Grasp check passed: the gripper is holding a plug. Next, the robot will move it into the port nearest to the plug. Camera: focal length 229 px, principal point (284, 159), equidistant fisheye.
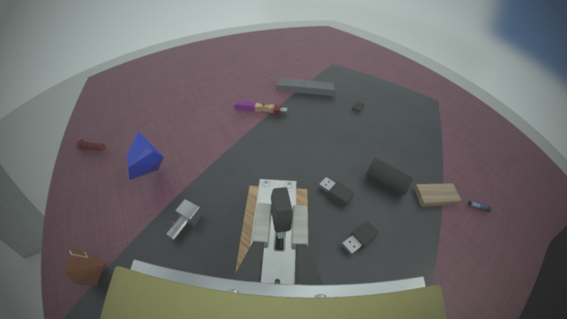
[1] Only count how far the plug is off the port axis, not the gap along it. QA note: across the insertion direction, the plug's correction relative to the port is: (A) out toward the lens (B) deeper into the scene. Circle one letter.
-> A

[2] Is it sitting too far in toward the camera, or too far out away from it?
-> Too far out away from it

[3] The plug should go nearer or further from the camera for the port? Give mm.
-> Nearer, 2.5 mm.

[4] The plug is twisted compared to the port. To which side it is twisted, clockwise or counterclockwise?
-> Counterclockwise

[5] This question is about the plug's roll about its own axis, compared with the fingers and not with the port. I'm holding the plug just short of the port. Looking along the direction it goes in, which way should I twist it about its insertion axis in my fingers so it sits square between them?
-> Clockwise

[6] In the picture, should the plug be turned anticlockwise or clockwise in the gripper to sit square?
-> clockwise
